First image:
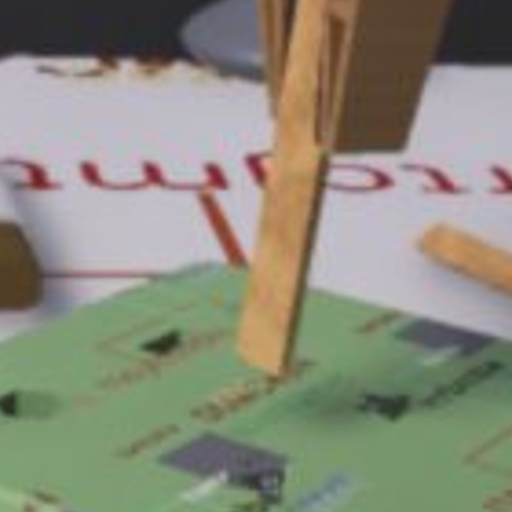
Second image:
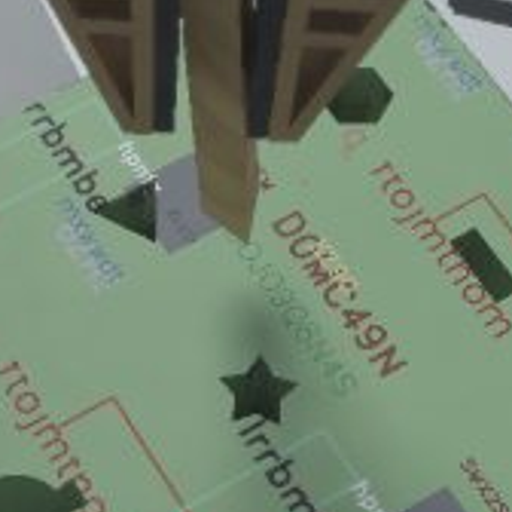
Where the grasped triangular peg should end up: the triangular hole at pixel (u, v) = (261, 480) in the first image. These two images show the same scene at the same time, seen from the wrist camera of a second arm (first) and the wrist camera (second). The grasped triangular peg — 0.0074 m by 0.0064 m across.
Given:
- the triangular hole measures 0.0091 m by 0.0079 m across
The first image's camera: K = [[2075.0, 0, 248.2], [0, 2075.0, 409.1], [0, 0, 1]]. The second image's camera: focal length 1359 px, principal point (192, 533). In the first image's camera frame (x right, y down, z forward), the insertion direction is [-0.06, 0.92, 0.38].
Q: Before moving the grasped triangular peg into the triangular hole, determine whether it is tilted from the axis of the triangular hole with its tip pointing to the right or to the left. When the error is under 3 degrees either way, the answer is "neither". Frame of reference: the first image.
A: left

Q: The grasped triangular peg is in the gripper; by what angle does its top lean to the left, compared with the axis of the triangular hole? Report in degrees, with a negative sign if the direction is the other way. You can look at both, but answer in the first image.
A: -6

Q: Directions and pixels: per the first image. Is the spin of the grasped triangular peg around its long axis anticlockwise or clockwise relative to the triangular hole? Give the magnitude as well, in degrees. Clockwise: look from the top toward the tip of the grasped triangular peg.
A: clockwise, 12 degrees

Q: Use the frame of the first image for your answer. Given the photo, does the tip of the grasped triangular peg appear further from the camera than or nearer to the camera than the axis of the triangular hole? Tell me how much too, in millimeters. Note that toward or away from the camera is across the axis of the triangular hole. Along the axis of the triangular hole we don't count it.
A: further, 14.1 mm

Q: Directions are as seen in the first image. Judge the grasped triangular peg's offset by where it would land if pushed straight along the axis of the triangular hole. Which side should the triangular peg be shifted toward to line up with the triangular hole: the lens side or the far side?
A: the lens side
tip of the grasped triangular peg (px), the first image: (268, 365)
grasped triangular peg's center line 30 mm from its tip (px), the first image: (313, 124)
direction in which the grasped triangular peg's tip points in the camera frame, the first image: [-0.17, 0.90, 0.40]
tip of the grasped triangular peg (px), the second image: (236, 216)
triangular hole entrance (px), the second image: (134, 211)
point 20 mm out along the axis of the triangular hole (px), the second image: (128, 113)
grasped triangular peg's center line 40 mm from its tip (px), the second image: (224, 11)
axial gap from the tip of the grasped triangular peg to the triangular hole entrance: 8.8 mm
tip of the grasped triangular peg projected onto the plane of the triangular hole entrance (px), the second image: (233, 255)
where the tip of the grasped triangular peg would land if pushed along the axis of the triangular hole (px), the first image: (263, 432)

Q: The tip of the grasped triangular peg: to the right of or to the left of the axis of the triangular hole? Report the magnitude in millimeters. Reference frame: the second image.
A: right, 12.5 mm
